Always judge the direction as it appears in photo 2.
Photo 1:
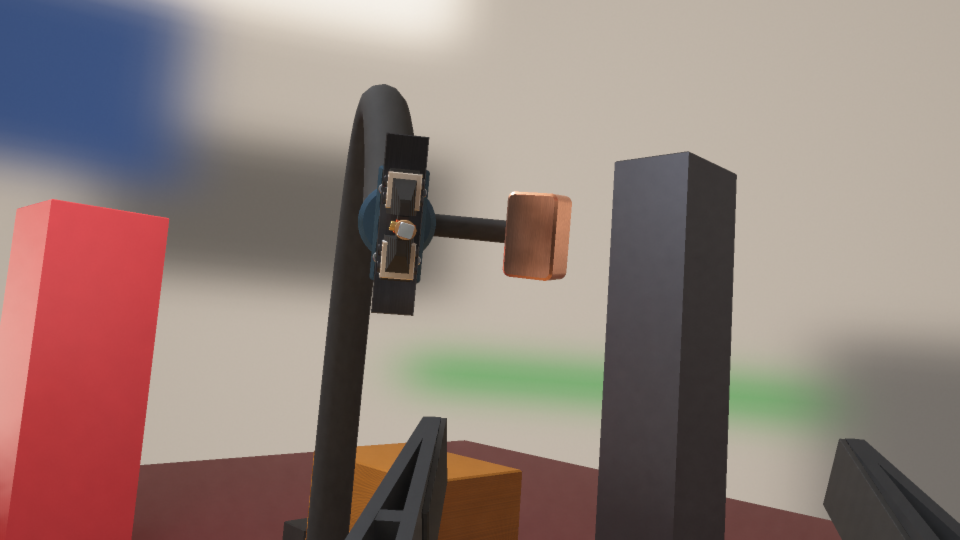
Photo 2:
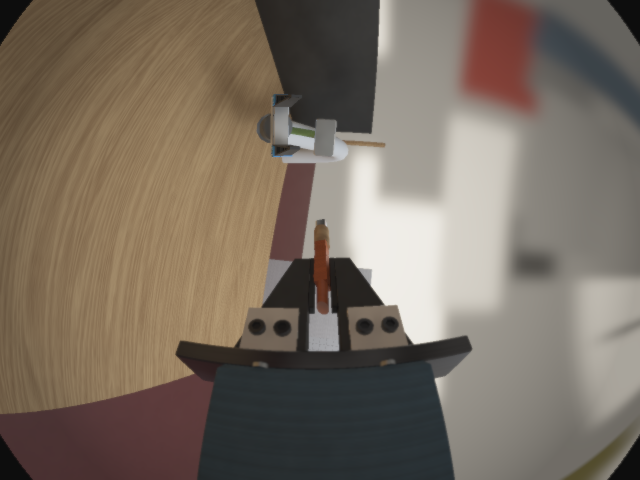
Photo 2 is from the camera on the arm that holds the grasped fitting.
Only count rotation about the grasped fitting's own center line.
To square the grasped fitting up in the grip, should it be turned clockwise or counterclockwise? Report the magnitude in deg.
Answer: Clockwise, 12 deg
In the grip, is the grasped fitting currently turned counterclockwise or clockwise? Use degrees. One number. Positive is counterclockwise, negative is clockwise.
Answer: 12
